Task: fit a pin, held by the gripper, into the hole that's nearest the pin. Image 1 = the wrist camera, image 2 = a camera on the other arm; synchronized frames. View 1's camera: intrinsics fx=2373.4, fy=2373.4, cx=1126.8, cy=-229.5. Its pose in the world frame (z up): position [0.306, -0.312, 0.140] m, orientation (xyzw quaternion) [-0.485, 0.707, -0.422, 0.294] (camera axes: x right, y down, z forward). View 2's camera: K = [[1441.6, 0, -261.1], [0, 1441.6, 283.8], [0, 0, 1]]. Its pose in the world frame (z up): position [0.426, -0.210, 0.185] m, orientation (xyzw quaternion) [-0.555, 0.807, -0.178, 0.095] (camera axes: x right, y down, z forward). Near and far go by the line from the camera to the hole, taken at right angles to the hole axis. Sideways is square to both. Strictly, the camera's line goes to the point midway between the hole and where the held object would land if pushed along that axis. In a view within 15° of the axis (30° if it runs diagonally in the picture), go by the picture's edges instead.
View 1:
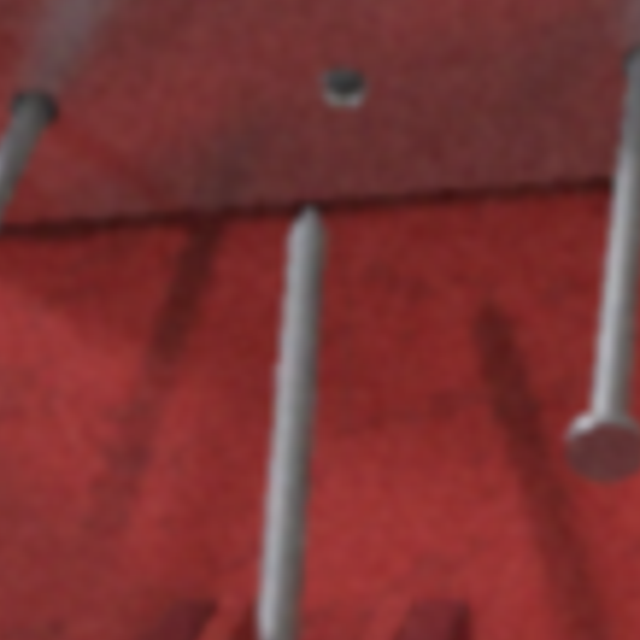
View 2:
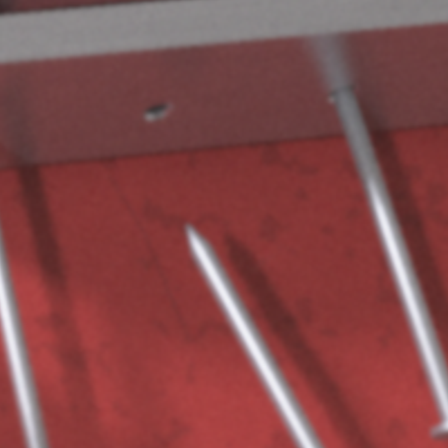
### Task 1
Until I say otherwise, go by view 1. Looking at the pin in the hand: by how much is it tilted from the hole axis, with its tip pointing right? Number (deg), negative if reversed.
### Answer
-5

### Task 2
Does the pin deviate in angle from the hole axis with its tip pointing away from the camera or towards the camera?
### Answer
Away

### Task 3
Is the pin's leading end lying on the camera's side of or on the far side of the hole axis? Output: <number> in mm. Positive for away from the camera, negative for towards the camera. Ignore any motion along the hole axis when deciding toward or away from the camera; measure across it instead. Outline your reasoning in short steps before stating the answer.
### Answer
View 1: tip at [311, 210], hole at [343, 86]
View 2: tip at [187, 224], hole at [157, 111]
Let g be the gap along the axis, d the offset away from view 1's camera, and s the offset to the right in view 1
s ≈ 0.2 mm
In view 1 it looks 10.6 mm out along the axis: 0.59 g + 0.8 d = 10.6
In view 2 it looks 15.6 mm out along the axis: 0.9 g + 0.3 d + 0.31 s = 15.6
Solving: g = 17.0 mm, d = 0.7 mm
=> 0.7
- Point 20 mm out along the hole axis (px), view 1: [303, 227]
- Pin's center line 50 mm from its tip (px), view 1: [282, 589]
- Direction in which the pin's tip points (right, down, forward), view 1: [-0.27, -0.32, 0.91]
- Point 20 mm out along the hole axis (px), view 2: [194, 243]
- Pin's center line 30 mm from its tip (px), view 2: [295, 420]
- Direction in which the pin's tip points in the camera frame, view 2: [-0.29, -0.82, 0.49]
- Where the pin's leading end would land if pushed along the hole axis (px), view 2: [156, 114]
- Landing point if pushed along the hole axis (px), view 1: [345, 92]

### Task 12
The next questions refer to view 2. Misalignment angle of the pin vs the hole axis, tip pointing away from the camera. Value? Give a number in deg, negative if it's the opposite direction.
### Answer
4
